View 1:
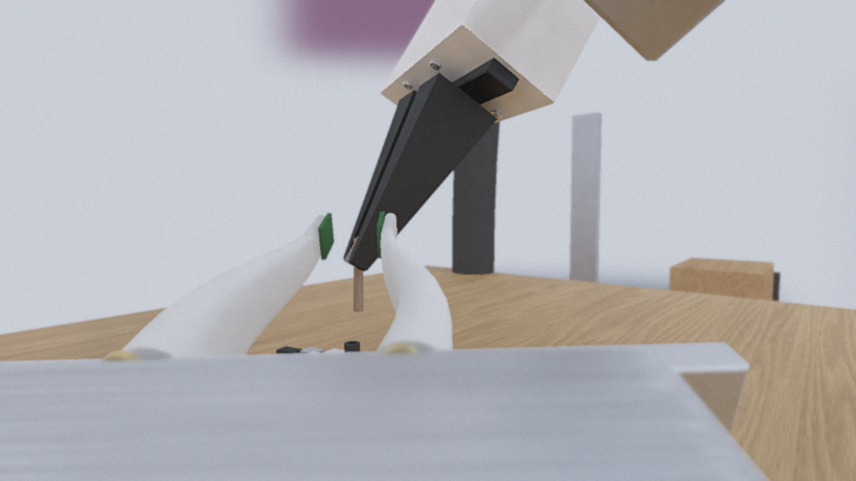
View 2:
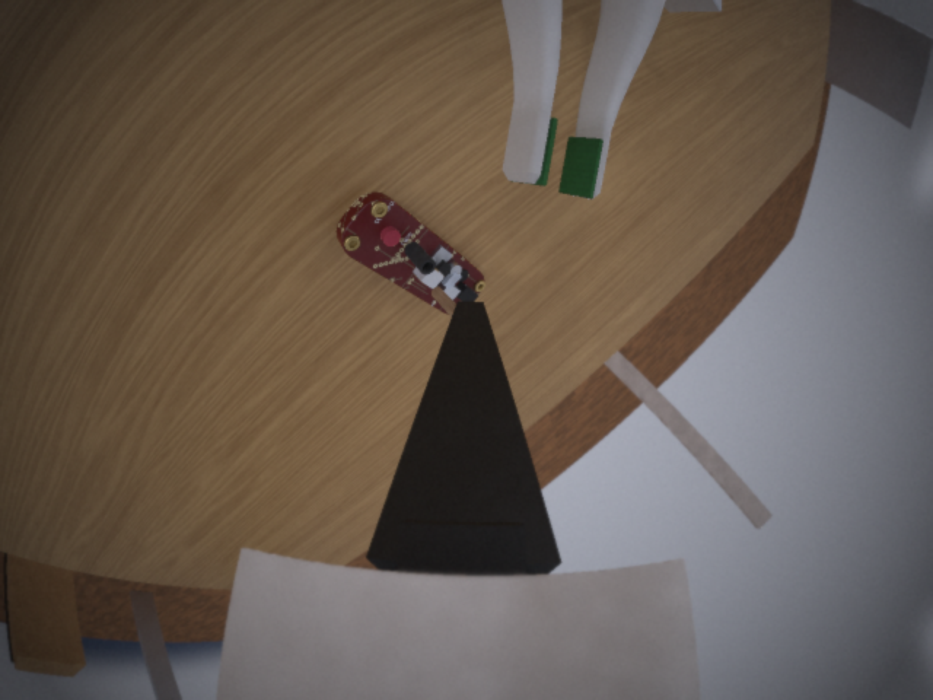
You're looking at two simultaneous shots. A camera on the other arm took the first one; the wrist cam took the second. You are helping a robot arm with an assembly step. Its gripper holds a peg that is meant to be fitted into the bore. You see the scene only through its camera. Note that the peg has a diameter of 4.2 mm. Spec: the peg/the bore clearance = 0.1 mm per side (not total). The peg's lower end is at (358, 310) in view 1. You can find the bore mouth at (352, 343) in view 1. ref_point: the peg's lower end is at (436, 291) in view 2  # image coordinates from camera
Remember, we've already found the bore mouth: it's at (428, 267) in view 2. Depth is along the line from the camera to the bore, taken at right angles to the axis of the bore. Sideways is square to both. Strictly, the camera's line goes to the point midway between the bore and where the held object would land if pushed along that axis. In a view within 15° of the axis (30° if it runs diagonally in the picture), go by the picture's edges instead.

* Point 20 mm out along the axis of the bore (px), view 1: (351, 297)
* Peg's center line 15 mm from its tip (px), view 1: (358, 276)
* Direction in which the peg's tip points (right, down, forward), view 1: [-0.02, 0.99, 0.15]
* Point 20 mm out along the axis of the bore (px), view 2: (453, 295)
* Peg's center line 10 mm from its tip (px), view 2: (449, 306)
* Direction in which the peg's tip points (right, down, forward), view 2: [-0.50, -0.59, 0.64]
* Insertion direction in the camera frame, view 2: [-0.51, -0.64, 0.58]
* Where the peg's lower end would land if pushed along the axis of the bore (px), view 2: (420, 272)
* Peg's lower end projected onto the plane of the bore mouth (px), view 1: (359, 341)

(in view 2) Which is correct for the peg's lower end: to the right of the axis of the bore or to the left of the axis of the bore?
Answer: Left

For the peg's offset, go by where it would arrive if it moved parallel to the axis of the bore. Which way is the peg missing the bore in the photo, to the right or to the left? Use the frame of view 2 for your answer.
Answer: It's missing it to the left.

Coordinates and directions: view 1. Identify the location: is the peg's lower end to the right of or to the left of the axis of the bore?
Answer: Right

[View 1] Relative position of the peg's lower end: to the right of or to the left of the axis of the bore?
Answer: Right

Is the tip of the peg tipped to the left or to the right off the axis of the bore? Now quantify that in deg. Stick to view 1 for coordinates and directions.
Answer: Left, 1°

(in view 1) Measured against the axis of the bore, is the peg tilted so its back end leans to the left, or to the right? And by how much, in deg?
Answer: Right, 1°
